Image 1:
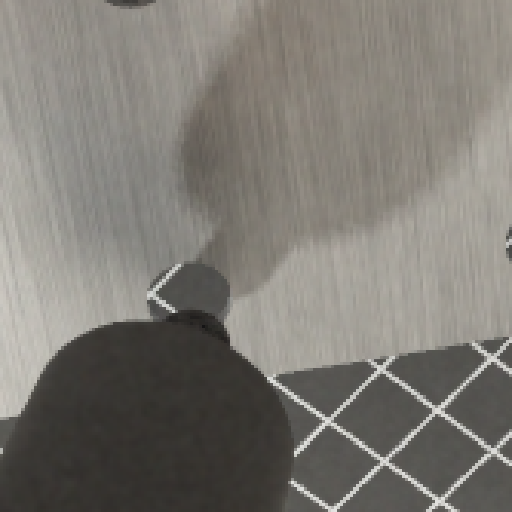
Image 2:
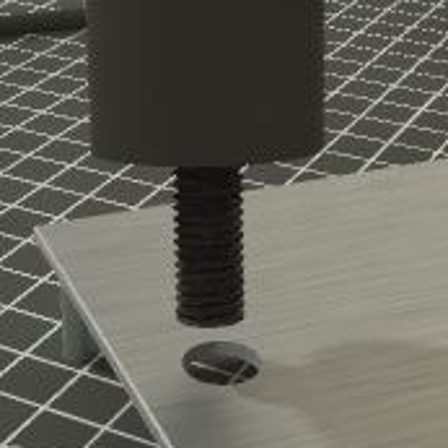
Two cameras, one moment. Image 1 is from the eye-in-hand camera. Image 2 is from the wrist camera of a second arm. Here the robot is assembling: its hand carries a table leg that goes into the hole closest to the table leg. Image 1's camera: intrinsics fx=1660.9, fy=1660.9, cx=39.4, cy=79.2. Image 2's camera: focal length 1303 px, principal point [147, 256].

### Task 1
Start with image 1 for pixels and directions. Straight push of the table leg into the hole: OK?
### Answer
No. Swing the table leg's rear end 14.8° right and 4.1° farther from the camera, pivoting on its leading end. Shift the table leg 1.7 mm closer to the camera. Then push it straight in.
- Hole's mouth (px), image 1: [189, 300]
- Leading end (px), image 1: [194, 340]
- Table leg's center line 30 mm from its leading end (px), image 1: [148, 468]
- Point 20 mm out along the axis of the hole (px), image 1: [204, 381]
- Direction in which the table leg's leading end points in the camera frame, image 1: [0.26, -0.35, 0.90]
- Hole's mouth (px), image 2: [221, 362]
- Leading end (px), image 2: [210, 318]
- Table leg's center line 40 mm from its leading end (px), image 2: [205, 28]
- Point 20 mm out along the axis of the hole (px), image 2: [224, 237]
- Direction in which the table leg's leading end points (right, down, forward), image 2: [0.03, 0.97, 0.23]
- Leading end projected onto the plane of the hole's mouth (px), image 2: [209, 363]
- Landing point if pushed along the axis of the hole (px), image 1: [188, 311]
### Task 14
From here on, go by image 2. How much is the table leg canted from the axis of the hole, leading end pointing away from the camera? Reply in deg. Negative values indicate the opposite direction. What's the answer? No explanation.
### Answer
-15.2
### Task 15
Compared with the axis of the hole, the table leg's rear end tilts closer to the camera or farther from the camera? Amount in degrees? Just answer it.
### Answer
Farther, 15.2°
